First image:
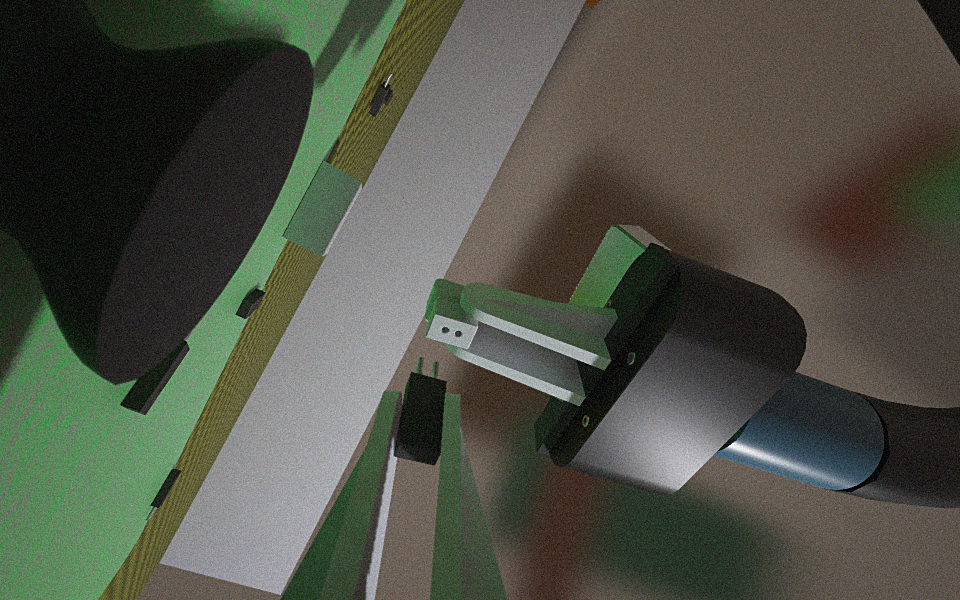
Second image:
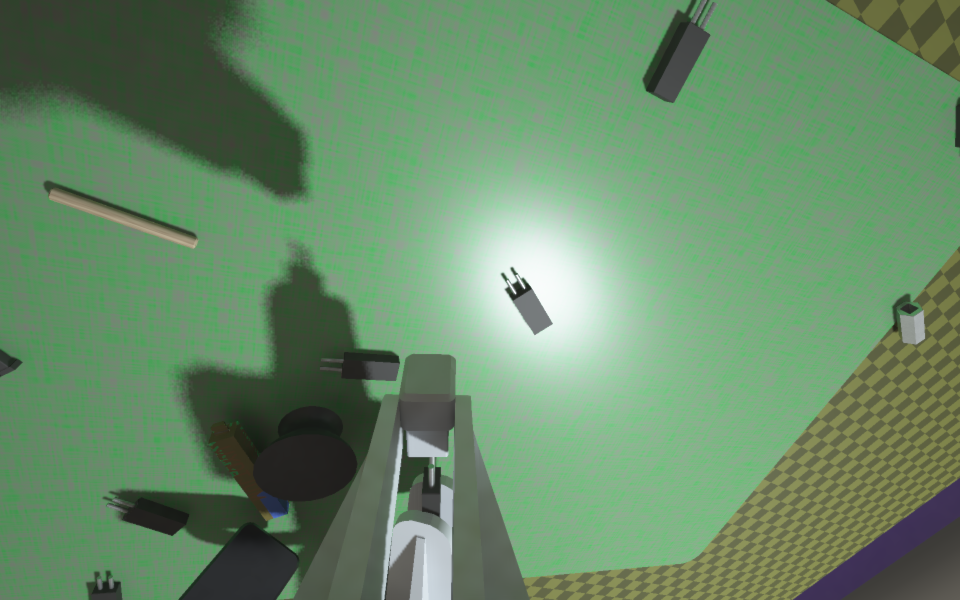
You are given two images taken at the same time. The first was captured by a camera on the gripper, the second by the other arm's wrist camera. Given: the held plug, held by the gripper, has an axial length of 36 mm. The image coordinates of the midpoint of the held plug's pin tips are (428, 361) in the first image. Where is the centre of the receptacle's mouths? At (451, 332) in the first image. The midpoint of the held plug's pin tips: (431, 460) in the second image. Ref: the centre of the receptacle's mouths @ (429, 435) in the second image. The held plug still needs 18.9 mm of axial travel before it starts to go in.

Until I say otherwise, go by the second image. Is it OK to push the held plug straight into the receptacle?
Not yet. Move the held plug 1 mm left and 7 mm closer to the camera. Then guide it straight in.
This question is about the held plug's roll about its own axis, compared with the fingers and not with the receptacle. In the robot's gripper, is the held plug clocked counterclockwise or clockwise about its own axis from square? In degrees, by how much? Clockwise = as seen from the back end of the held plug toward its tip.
Clockwise, 15 degrees
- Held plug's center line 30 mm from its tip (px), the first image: (419, 435)
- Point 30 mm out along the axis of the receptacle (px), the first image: (447, 390)
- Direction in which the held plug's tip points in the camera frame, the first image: [-0.02, -0.54, 0.84]
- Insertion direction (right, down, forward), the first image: [-0.01, -0.53, 0.85]
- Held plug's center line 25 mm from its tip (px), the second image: (431, 507)
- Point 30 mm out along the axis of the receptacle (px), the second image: (429, 499)
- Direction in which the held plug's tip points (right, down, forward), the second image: [0.05, -0.87, -0.49]
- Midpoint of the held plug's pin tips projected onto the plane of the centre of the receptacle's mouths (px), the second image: (431, 418)
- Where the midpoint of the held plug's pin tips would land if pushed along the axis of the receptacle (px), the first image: (433, 327)
